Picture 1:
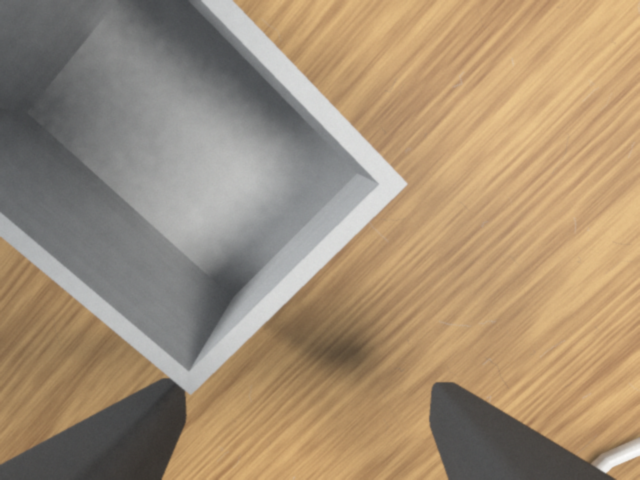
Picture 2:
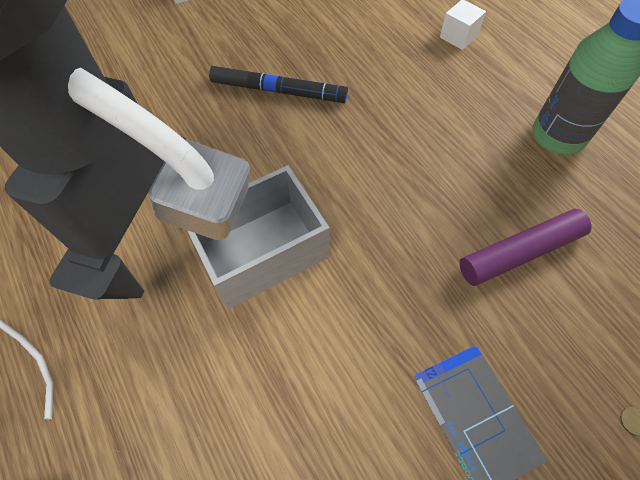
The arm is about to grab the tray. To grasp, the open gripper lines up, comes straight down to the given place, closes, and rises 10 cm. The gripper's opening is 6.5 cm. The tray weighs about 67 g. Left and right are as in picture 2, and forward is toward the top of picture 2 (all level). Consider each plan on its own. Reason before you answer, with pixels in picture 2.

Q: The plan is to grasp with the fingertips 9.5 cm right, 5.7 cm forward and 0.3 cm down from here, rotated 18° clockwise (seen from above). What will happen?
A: Open fingertips: [259, 215] and [307, 161]
Their height above the table: 3.1 cm
Way in: clear.
The fingers overlap it by 1.8 cm from their tips.
Width at the pads: 2.1 cm
Once gripped, the pads press on it about 20° from head-on.
Weight: about 67 g
Center of mass: [259, 239], 4.9 cm horizontally from the middle of where it's gripped
The pads can hold that.
Answer: It's held firmly, and lifts cleanly.

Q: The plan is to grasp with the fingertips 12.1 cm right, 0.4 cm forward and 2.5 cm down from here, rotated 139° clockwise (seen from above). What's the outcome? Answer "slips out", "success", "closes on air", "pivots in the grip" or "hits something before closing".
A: Open fingertips: [301, 226] and [334, 293]
Their height above the table: 0.9 cm
Way in: a finger hits the tray at [305, 197].
Answer: hits something before closing

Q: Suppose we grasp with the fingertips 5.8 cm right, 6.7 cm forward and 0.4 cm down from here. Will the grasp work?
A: Open fingertips: [226, 211] and [254, 149]
Their height above the table: 3.0 cm
Way in: a finger hits the tray at [213, 199].
Answer: No
